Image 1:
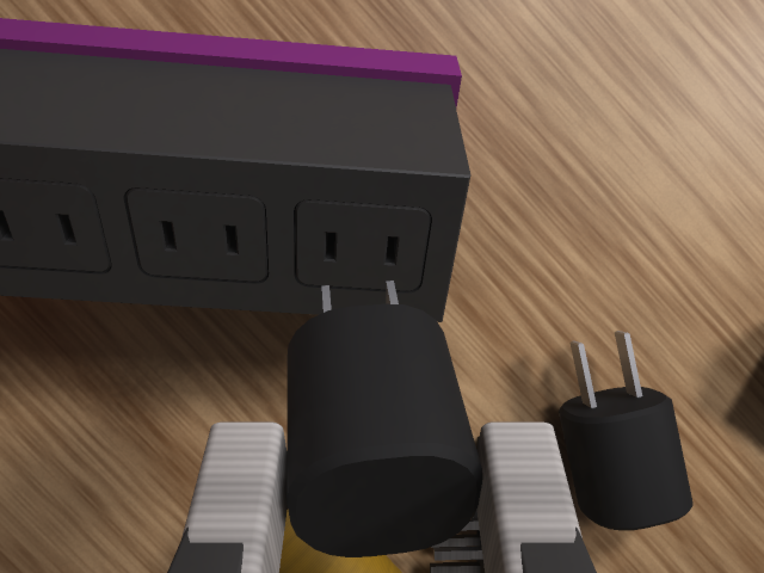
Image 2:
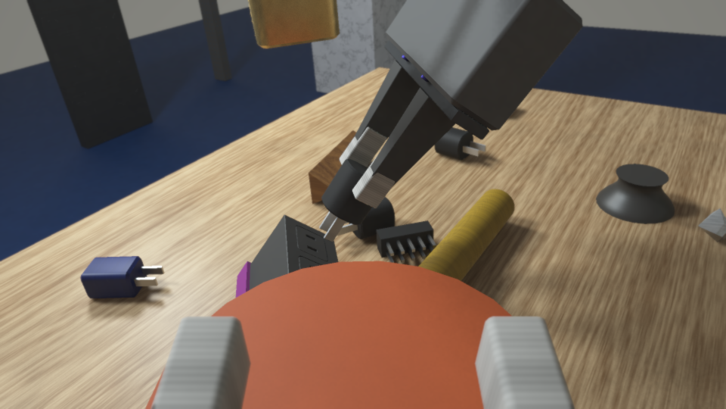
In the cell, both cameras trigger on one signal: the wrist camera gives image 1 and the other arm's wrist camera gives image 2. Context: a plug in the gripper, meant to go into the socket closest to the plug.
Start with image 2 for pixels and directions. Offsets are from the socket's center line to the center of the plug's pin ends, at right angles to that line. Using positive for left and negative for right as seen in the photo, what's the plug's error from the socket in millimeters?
-4.0 mm

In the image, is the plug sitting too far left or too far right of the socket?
Right

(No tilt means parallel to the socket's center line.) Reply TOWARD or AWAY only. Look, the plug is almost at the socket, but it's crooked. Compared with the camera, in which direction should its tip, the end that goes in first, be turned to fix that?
AWAY

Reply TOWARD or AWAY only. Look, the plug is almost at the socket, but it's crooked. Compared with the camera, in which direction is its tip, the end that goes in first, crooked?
TOWARD

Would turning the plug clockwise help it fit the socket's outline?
Yes.

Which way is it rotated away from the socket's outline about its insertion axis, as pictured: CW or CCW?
CCW

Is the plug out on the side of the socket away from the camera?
Yes

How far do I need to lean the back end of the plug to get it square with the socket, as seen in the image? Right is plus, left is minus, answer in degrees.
3°

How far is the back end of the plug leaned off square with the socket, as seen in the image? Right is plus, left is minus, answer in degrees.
-3°
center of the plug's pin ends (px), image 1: [358, 294]
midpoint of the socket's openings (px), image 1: [360, 249]
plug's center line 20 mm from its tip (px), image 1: [368, 367]
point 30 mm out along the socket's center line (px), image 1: [356, 352]
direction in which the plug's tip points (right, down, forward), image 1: [-0.12, -0.63, 0.77]
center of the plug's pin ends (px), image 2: [325, 234]
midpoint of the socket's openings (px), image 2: [311, 243]
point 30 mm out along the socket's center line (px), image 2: [337, 207]
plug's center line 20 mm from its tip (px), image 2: [342, 208]
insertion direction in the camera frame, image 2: [-0.56, 0.75, 0.34]
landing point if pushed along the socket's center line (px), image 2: [317, 245]
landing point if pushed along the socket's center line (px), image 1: [359, 265]
